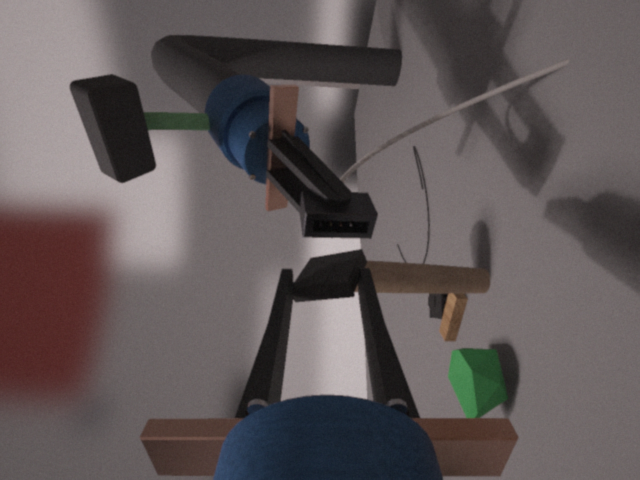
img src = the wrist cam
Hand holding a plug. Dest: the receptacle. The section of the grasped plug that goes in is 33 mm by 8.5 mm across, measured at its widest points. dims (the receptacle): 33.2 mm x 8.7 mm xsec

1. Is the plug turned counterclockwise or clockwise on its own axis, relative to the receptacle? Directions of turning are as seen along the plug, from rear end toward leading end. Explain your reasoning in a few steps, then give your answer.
Across its leading end, its midline runs from [335, 253] to [340, 265]
Matched to the receptacle, that would run from [339, 253] to [336, 264]
So it's rolled about 33° counterclockwise
=> Counterclockwise
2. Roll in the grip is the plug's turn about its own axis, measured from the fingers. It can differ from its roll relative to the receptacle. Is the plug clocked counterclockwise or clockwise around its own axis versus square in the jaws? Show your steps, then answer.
Across its leading end, its midline runs from [335, 253] to [340, 265]
Square in the fingers, that would run from [338, 253] to [338, 265]
So it's rolled about 24° counterclockwise
=> Counterclockwise
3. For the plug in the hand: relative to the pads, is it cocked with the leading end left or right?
Right
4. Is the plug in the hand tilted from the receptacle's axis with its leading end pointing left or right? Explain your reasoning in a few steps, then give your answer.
Leading end at [338, 259]
20 mm back along its center line: [325, 281]
If it were straight, that would be at [344, 285]
The difference has a component of 16.9 px left
At about 1.94 px/mm, that's 16.9 / 1.94 = 8.7 mm
Its rear end leans asin(8.7 / 20) = 26° that way, so its leading end points right
=> Right
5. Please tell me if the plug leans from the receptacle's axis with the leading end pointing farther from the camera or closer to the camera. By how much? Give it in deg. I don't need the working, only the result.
Farther, 13°
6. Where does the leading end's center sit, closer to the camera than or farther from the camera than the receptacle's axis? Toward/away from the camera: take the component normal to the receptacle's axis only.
Farther
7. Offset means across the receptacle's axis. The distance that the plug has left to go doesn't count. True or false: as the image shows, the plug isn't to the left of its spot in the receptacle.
False
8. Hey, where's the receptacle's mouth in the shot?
[341, 226]
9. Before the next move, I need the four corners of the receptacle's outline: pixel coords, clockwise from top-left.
[314, 220], [370, 221], [367, 233], [312, 232]
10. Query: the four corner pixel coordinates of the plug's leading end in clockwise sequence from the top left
[310, 257], [362, 248], [367, 261], [316, 268]
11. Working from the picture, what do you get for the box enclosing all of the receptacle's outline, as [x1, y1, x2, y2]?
[312, 220, 370, 233]
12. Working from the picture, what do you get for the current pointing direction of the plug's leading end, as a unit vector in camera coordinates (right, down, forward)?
[0.36, -0.52, 0.77]
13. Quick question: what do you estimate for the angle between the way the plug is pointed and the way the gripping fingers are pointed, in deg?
21°
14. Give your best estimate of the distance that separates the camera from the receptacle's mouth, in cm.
18.6 cm
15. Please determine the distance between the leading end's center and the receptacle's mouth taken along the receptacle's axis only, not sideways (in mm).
16.5 mm
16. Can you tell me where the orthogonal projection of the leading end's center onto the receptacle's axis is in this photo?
[346, 245]
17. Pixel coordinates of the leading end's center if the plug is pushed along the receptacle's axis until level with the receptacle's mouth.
[333, 240]
